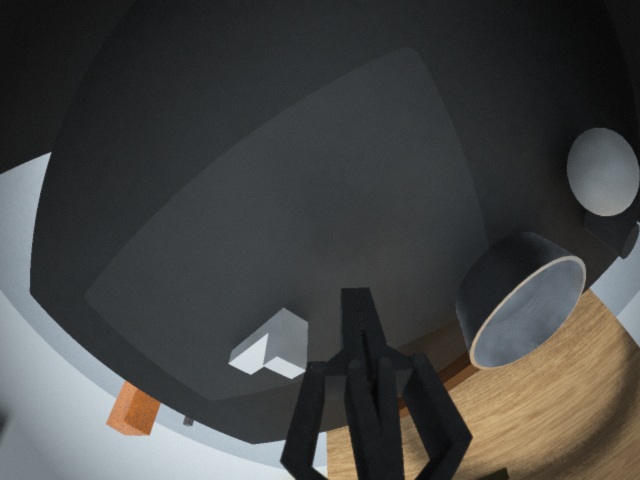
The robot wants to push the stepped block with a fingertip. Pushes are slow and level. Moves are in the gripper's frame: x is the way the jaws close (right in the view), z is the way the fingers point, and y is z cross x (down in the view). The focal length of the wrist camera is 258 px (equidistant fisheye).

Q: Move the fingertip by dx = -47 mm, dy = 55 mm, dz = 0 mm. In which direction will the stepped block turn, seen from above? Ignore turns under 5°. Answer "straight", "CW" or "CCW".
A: straight
